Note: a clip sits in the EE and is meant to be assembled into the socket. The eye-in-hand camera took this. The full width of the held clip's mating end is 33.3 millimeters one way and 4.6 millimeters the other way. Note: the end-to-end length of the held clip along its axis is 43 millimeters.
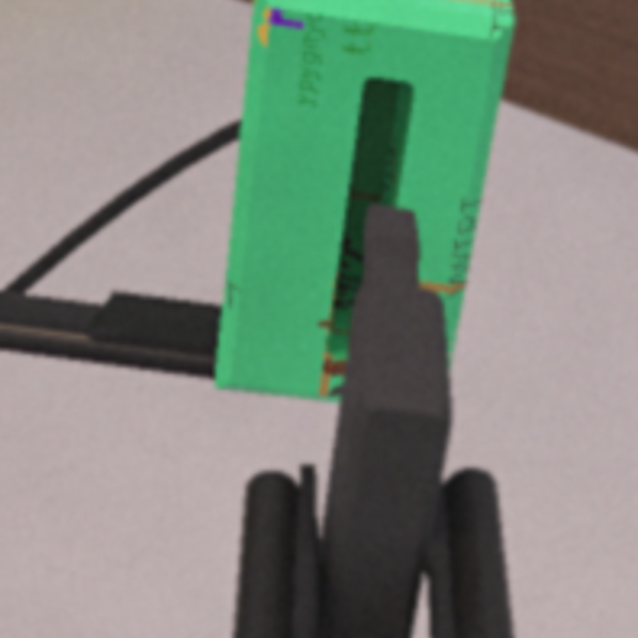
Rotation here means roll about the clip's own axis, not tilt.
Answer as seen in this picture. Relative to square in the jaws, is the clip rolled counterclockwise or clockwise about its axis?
Clockwise
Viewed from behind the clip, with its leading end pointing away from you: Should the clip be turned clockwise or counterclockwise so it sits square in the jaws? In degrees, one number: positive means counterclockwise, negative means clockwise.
9
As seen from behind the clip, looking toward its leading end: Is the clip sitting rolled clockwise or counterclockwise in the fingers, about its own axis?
Clockwise
